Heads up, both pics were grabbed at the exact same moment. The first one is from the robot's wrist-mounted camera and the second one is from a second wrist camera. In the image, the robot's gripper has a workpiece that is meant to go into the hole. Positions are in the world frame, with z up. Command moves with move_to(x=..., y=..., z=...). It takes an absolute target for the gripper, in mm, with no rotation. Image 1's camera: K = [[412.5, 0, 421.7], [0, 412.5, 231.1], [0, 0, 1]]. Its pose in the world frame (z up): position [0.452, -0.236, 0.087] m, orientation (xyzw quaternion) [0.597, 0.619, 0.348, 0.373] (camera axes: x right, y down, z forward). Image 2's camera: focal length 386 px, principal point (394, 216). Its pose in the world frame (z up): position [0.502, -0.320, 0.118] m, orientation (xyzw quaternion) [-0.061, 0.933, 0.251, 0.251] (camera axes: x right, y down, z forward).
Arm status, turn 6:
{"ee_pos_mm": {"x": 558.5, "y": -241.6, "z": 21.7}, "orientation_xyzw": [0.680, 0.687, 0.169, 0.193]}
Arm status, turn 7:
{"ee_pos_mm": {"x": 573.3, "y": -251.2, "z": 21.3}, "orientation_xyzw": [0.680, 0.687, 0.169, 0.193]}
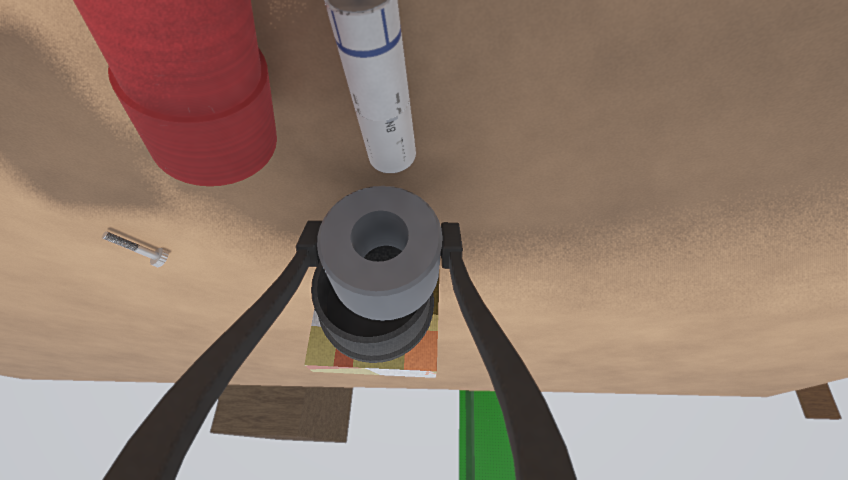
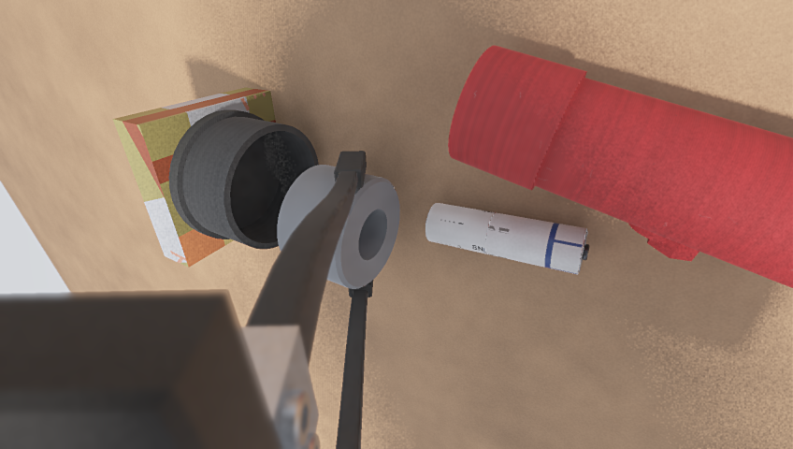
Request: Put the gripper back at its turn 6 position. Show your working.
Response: Now at {"x": 573.3, "y": -251.2, "z": 21.3}
Move by {"x": -14.8, "y": 9.6, "z": 0.4}
x: 573.3 - 14.8 = 558.5
y: -251.2 + 9.6 = -241.6
z: 21.3 + 0.4 = 21.7
Answer: move_to(x=558.5, y=-241.6, z=21.7)
